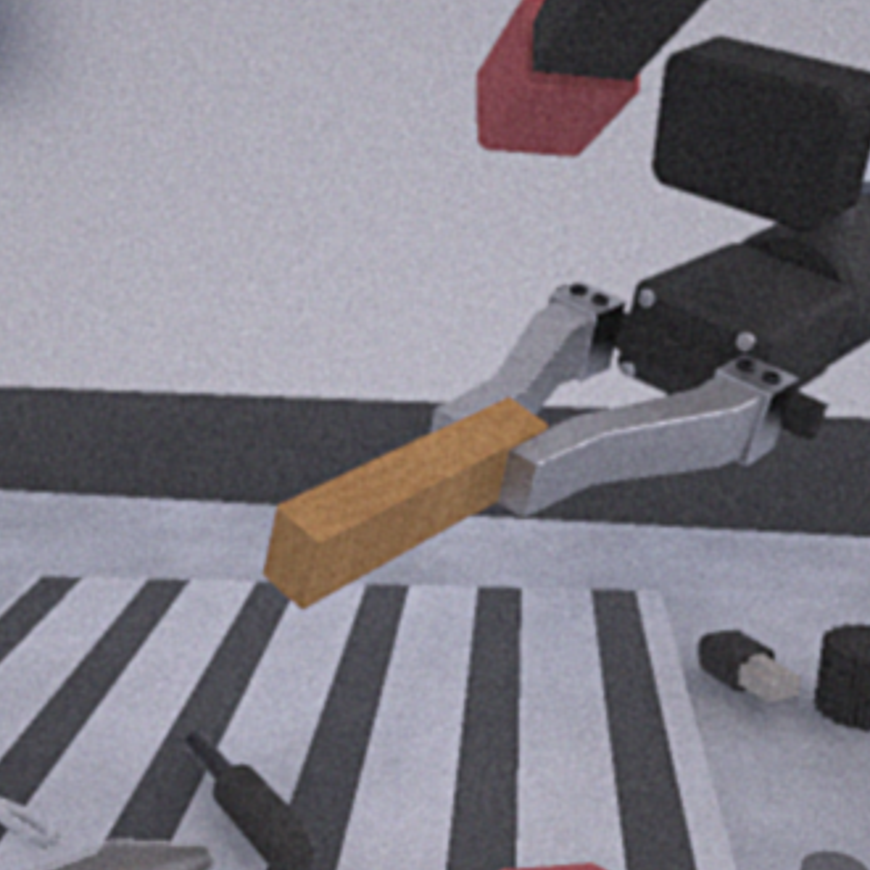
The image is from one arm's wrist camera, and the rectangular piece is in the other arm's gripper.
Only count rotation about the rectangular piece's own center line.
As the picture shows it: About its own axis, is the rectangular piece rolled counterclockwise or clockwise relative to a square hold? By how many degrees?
clockwise, 9 degrees

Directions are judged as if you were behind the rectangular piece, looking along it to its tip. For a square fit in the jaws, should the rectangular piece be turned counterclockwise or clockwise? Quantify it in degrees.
clockwise, 9 degrees

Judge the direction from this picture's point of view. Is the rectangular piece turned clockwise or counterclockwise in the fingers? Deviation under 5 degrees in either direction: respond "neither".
clockwise

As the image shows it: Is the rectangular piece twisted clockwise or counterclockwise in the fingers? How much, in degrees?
clockwise, 9 degrees
